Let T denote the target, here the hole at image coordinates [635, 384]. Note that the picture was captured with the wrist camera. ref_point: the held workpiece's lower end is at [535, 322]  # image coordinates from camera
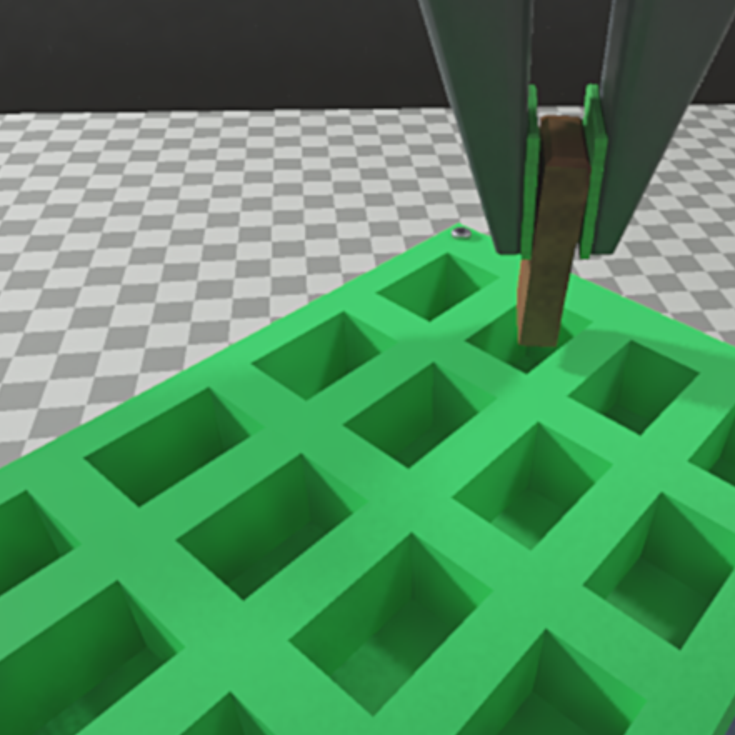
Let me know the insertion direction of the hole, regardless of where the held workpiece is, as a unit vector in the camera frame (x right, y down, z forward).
[-0.06, 0.75, 0.66]

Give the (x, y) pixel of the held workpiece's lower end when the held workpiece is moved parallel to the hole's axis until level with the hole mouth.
[532, 339]

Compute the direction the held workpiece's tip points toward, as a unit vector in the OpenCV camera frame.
[-0.07, 0.67, 0.74]

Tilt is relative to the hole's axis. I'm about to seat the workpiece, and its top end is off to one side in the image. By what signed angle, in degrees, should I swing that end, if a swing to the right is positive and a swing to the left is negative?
-2°

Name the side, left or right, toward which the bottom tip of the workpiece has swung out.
left

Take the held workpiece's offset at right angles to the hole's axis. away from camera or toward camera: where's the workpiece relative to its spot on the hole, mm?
away from camera, 7.7 mm

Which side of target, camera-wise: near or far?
Far.

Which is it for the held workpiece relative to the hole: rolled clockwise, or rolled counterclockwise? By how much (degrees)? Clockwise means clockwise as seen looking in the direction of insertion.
39° counterclockwise

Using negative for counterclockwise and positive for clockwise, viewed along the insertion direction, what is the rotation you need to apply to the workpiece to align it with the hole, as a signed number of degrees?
+39°

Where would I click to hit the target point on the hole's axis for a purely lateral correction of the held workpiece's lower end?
[639, 367]

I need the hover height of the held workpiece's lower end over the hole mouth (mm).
3.7

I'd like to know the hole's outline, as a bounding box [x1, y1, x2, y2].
[566, 339, 701, 436]

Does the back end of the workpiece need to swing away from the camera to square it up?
Yes

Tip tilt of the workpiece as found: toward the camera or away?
As found, the tip is tilted 7° away from the camera.

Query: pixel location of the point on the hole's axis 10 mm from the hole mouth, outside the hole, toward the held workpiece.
[647, 338]
